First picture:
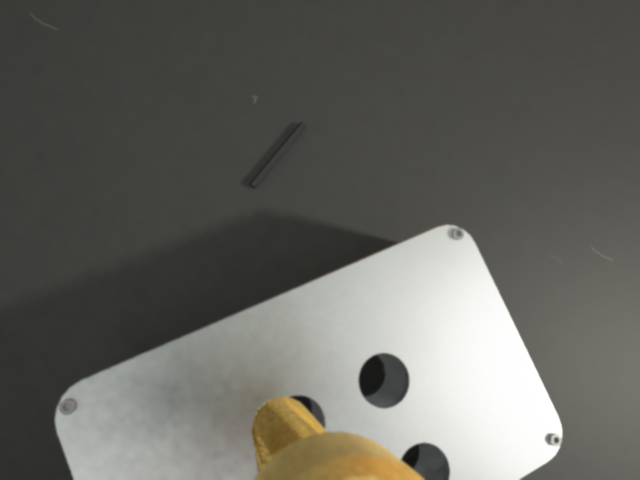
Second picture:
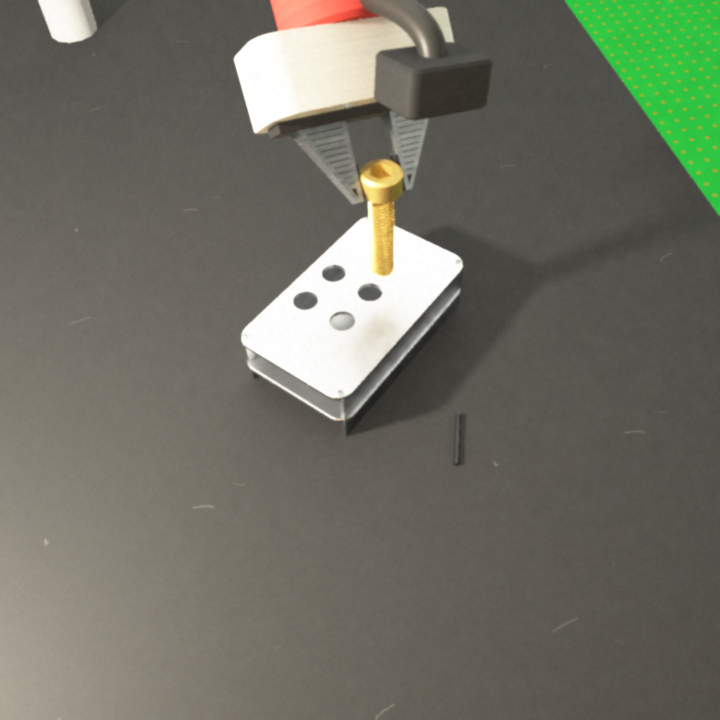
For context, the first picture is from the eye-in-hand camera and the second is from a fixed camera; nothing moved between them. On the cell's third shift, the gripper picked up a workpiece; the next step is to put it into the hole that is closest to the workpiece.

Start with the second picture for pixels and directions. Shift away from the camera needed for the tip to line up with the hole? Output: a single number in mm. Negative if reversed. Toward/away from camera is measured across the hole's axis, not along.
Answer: 0
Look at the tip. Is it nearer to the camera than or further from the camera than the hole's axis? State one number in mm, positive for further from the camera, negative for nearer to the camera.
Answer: 0
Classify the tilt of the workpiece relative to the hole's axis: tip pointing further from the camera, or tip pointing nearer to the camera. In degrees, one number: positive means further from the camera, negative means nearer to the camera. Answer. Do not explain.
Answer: 0
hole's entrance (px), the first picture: (297, 424)
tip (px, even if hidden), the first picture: (281, 426)
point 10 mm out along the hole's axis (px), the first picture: (302, 431)
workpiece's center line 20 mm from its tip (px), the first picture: (290, 445)
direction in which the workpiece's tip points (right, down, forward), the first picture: [-0.18, 0.19, 0.97]
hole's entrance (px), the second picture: (370, 292)
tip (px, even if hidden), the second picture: (382, 269)
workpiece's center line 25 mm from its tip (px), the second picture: (381, 240)
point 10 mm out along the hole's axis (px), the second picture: (369, 281)
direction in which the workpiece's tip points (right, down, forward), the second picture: [0.03, 0.60, 0.80]
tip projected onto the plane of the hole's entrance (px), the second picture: (382, 291)
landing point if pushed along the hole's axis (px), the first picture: (274, 412)
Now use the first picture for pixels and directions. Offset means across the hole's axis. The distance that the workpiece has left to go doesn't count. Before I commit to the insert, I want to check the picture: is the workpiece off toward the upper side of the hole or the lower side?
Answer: It's off toward the upper side in the picture.
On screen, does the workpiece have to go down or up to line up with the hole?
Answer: Down
